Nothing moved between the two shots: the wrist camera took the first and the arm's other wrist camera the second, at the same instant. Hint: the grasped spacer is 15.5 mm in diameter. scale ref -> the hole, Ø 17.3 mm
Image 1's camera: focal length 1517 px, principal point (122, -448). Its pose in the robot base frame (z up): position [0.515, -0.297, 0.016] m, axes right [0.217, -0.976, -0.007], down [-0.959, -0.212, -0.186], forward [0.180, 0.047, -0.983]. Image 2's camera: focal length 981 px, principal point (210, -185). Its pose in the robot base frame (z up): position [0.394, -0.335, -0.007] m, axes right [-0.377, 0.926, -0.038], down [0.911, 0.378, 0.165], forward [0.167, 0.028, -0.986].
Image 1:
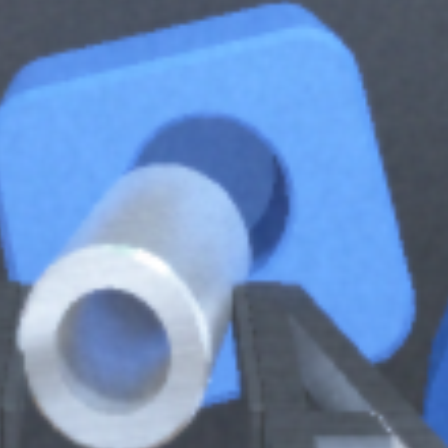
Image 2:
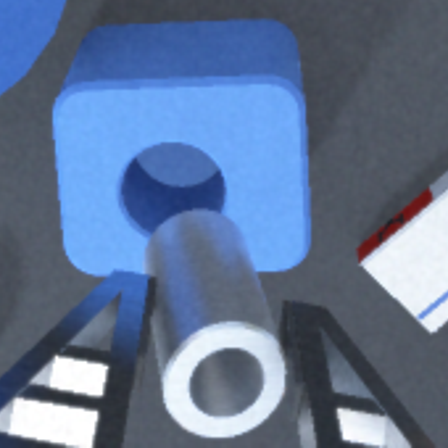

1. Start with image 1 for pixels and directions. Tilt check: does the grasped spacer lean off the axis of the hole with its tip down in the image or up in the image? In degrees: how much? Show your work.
Tip at (168, 249)
20 mm back along its center line: (126, 325)
If it were straight, that would be at (173, 314)
The difference has a component of 12.7 px down in the image
At about 13.15 px/mm, that's 12.7 / 13.15 = 1.0 mm
Its back end leans asin(1.0 / 20) = 3° that way, so its tip points up in the image
Final answer: Up, 3°

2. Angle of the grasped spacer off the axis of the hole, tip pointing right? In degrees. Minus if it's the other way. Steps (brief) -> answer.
Tip at (168, 249)
20 mm back along its center line: (126, 325)
If it were straight, that would be at (173, 314)
The difference has a component of 47.7 px left
At about 12.21 px/mm, that's 47.7 / 12.21 = 3.9 mm
Its back end leans asin(3.9 / 20) = 11° that way, so its tip points right
Final answer: +11

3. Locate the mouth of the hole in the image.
(207, 204)

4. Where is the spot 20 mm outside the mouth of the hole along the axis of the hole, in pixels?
(218, 255)

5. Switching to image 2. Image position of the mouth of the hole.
(173, 193)

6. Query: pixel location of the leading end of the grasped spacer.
(195, 258)

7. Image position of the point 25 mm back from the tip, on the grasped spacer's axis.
(226, 379)

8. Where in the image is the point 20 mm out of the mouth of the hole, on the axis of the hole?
(162, 268)

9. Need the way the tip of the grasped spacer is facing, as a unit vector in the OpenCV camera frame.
[-0.16, -0.15, 0.98]

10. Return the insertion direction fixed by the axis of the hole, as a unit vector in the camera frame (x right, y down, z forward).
[0.04, -0.16, 0.99]

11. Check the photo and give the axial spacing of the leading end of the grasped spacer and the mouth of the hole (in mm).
16.9 mm

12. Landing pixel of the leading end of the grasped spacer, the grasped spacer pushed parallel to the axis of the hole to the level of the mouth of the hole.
(201, 195)

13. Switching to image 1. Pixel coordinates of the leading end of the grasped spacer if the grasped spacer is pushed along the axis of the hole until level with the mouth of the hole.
(164, 207)

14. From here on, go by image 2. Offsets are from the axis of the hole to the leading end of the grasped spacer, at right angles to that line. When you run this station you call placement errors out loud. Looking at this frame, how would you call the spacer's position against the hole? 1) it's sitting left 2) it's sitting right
2

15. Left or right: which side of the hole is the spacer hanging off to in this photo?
right
